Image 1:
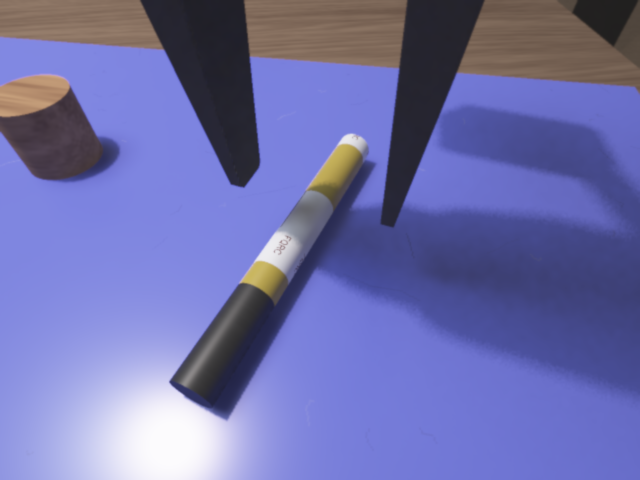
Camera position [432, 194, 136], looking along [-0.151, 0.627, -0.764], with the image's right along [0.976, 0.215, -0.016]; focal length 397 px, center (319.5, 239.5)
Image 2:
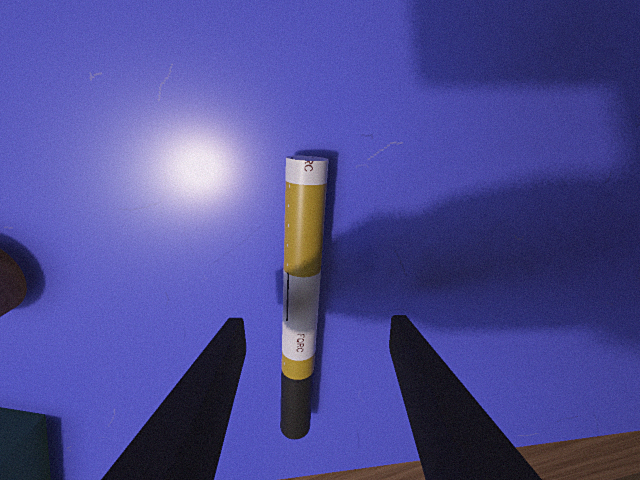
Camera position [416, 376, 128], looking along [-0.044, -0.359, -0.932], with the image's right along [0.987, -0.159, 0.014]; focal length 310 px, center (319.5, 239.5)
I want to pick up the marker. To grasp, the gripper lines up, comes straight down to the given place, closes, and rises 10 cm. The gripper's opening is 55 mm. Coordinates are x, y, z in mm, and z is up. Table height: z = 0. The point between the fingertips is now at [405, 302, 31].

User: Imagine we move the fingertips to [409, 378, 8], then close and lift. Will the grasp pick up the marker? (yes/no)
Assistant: no

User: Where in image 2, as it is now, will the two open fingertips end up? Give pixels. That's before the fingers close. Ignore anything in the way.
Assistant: [216, 120] and [369, 119]

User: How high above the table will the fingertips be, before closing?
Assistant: 8 mm

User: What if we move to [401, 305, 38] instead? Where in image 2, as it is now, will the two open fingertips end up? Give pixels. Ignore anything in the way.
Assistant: [228, 340] and [383, 338]

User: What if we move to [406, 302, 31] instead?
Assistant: [247, 333] and [392, 330]
